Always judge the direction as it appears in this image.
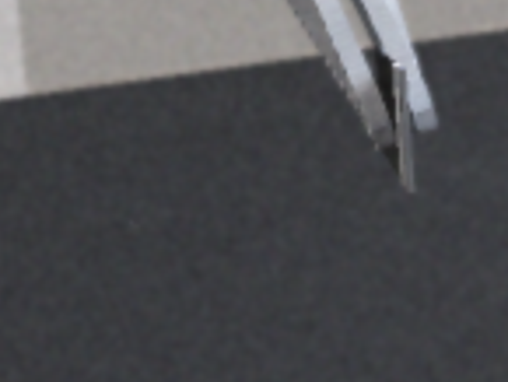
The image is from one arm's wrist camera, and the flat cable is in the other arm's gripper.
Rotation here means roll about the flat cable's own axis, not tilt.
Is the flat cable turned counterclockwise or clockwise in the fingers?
Clockwise

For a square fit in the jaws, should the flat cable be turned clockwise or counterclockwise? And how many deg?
Counterclockwise, 16°
